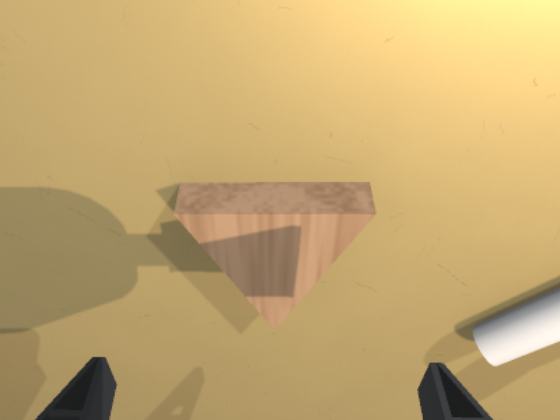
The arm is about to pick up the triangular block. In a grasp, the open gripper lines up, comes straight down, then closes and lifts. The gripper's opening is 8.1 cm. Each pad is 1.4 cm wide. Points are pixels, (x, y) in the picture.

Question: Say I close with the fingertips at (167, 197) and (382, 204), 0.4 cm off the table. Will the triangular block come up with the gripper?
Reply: Yes
